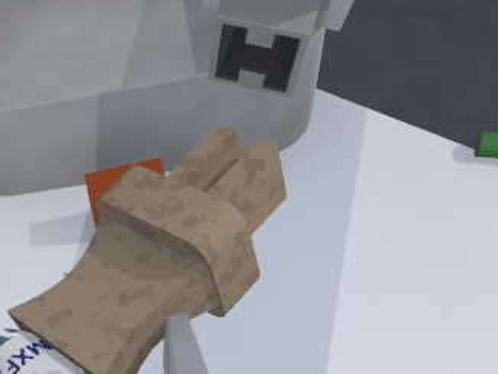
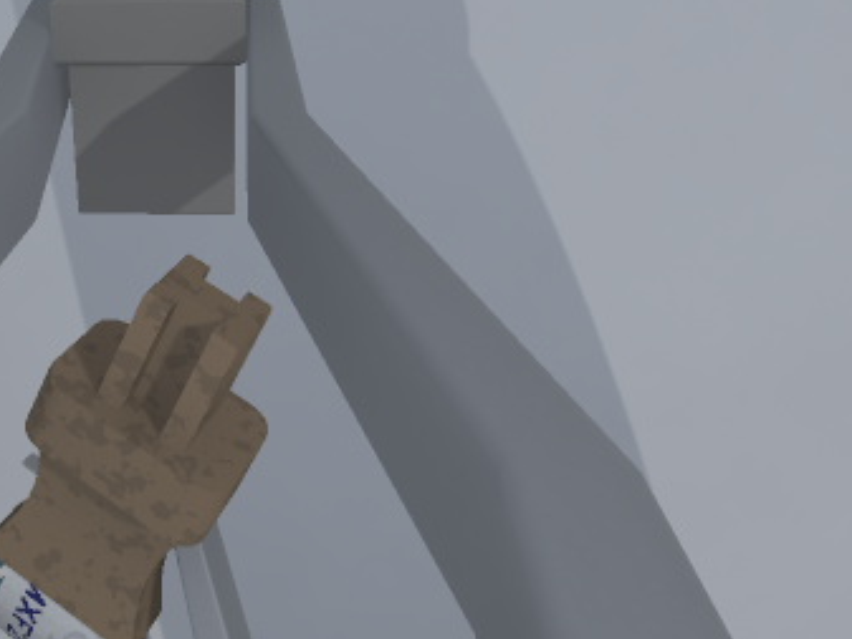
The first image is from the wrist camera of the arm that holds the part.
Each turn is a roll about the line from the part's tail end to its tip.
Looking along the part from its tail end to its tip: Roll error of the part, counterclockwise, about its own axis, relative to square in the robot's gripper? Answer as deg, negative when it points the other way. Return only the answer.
+24.0
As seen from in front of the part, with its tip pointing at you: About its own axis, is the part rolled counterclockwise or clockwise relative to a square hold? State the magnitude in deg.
24.0 degrees clockwise
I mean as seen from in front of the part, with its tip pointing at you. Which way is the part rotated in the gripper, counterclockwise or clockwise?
clockwise
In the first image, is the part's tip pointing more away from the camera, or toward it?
away
